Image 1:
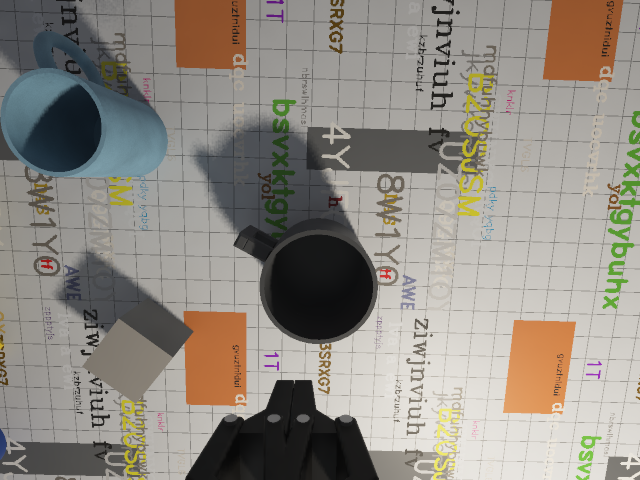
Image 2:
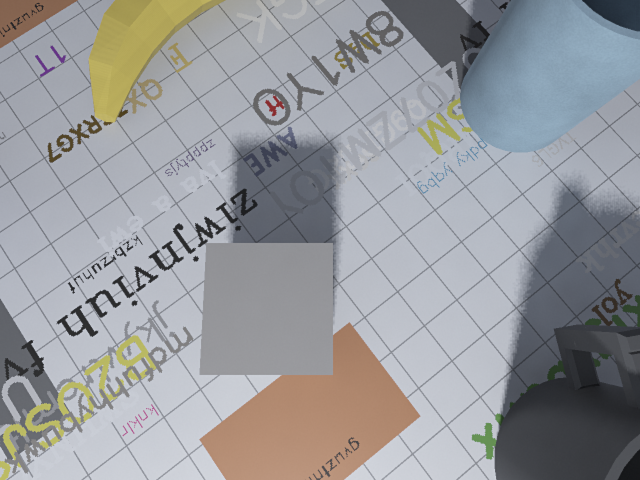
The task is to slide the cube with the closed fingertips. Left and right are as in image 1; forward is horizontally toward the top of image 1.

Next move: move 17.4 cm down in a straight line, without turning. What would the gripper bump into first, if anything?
The mug
